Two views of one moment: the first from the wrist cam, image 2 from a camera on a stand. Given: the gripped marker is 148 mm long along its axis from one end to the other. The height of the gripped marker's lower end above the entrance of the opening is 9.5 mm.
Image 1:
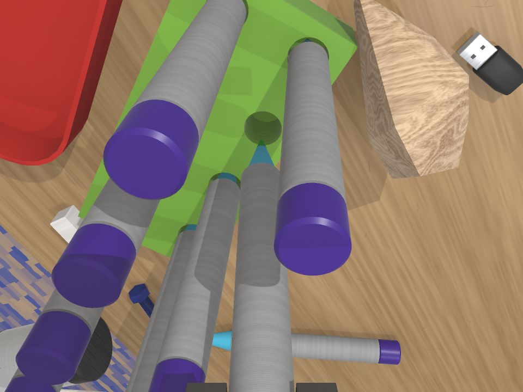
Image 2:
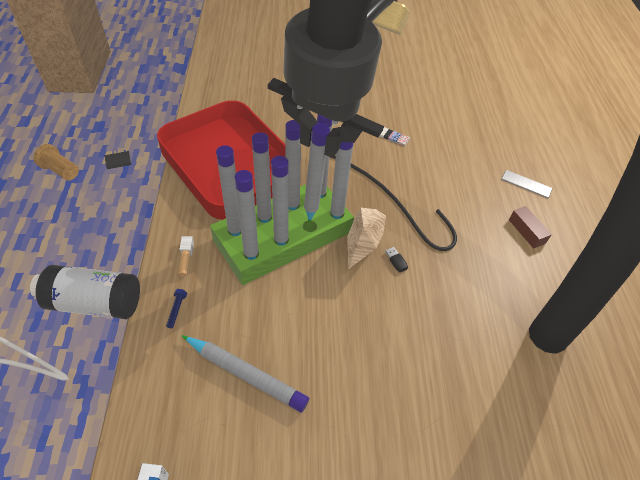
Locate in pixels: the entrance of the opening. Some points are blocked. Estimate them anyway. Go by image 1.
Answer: (262, 128)

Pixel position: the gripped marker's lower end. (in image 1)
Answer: (261, 141)

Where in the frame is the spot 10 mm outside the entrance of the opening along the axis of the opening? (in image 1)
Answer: (261, 138)

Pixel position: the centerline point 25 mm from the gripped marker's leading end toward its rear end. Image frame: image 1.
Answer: (261, 173)

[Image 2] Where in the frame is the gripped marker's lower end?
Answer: (309, 221)

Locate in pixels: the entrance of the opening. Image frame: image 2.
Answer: (309, 226)

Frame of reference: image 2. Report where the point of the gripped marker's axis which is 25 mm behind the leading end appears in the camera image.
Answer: (311, 209)

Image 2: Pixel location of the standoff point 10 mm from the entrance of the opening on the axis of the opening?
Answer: (310, 220)

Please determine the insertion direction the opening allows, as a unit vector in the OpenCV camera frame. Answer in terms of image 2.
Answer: [-0.05, 0.60, 0.80]

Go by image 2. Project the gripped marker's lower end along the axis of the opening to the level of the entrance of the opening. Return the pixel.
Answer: (309, 227)

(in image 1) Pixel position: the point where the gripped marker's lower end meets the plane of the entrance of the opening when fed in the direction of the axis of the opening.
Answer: (262, 131)

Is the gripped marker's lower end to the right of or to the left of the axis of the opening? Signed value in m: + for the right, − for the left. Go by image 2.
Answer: -0.0007

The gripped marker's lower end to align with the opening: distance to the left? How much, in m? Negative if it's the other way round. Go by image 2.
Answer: -0.0007

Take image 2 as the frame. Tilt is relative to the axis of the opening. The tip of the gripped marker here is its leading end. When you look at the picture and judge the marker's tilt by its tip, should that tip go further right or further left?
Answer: The tip should go further right.

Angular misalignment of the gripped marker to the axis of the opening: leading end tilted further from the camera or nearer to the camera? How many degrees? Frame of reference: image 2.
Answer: 4° further
